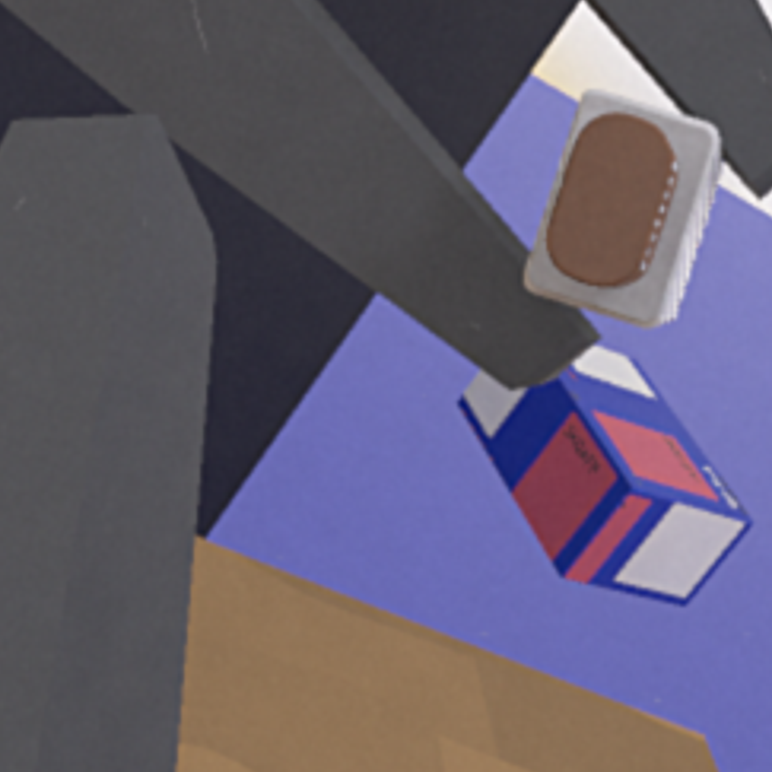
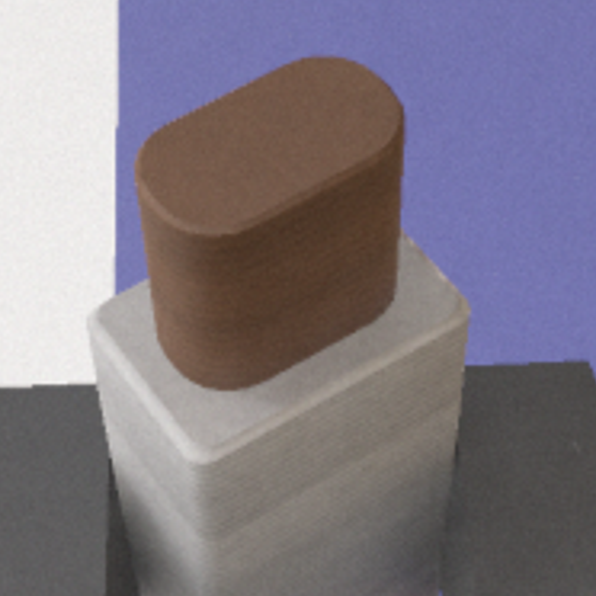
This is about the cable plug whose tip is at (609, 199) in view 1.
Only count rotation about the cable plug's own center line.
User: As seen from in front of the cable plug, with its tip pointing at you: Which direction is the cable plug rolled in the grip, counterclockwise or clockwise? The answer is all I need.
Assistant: Counterclockwise
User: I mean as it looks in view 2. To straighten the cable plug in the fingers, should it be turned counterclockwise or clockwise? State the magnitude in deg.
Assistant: Clockwise, 31 degrees
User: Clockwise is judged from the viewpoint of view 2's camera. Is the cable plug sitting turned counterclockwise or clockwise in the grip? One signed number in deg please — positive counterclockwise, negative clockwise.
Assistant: 31
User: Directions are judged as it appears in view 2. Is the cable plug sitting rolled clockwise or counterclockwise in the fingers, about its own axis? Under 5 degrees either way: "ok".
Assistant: Counterclockwise
